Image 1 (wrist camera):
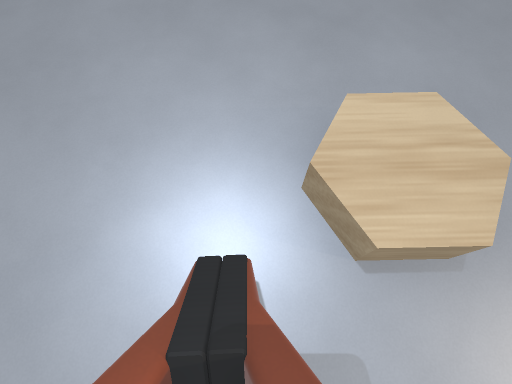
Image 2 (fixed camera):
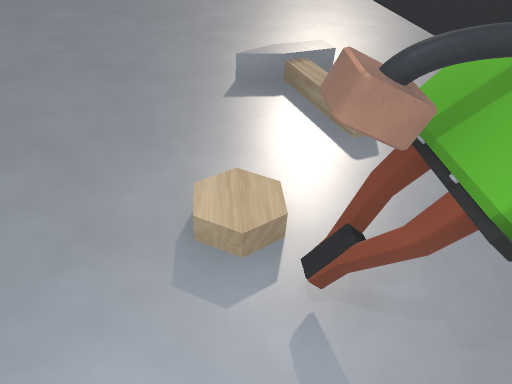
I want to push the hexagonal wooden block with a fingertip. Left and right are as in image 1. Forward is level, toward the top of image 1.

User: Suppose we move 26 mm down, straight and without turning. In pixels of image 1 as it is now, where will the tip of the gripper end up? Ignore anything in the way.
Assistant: (231, 285)

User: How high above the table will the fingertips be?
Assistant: -10 mm

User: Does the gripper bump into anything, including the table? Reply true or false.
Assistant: true

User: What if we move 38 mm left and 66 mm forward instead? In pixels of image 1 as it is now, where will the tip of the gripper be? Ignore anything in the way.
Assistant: (140, 111)
